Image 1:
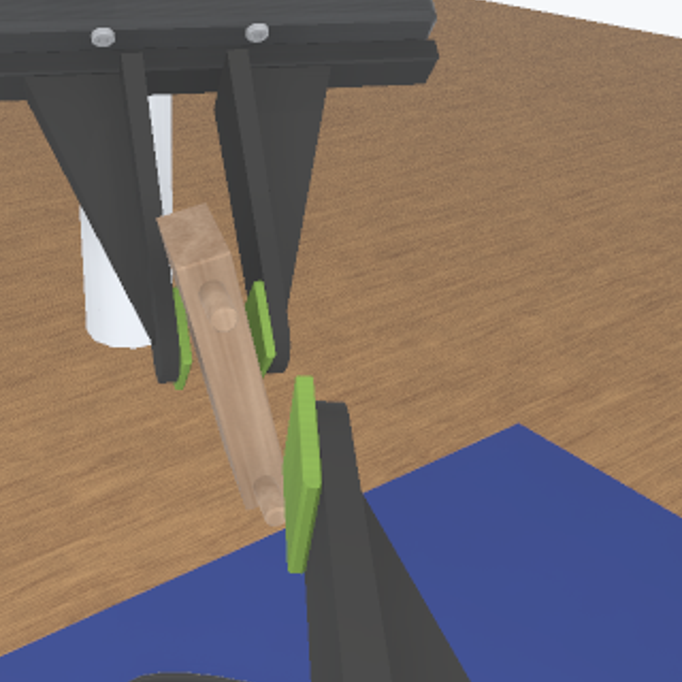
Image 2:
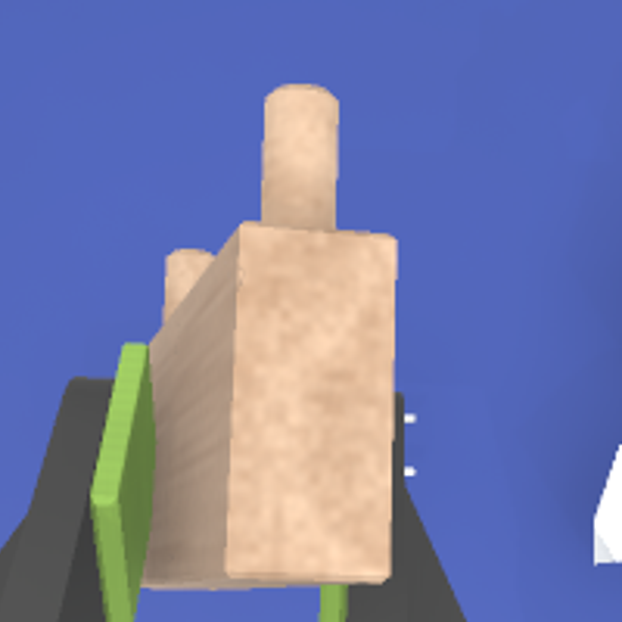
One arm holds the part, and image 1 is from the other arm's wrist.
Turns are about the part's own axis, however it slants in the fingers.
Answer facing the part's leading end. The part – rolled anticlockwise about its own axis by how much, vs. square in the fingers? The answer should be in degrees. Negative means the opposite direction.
15
